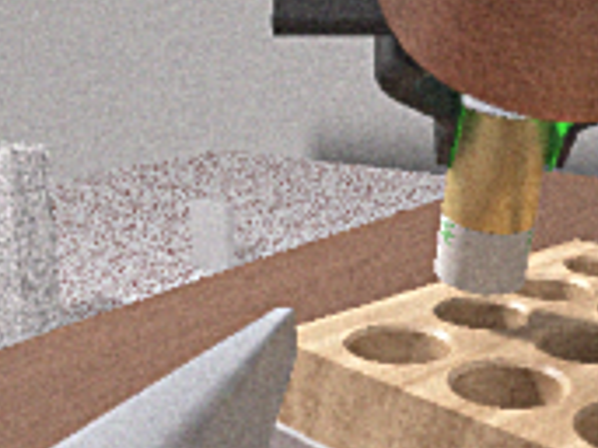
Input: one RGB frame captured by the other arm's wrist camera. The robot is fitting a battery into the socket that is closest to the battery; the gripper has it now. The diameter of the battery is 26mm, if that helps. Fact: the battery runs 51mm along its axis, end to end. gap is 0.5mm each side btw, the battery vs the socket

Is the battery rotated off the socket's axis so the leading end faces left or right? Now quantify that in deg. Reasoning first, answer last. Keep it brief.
Leading end at (480, 275)
30 mm back along its center line: (494, 176)
If it were straight, that would be at (484, 171)
The difference has a component of 9.8 px right
At about 3.64 px/mm, that's 9.8 / 3.64 = 2.7 mm
Its upper end leans asin(2.7 / 30) = 5° that way, so its leading end points left
Answer: 5° left
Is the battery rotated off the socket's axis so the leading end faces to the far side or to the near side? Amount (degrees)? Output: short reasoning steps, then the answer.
If it were straight, the battery would be seen about 73° from end-on
It's seen about 65° from end-on
Its upper end leans 73 - 65 = 8° to the near side, so its leading end points to the far side
Answer: 8° to the far side
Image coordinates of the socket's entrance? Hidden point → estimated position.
(483, 311)
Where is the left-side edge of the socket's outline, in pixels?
(437, 309)
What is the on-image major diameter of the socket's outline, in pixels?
91
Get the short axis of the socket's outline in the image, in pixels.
30
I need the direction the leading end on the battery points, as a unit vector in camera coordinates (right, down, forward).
[-0.11, 0.89, 0.44]
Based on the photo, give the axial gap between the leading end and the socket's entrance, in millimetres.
11.9
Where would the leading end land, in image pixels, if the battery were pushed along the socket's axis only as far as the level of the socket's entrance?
(478, 314)
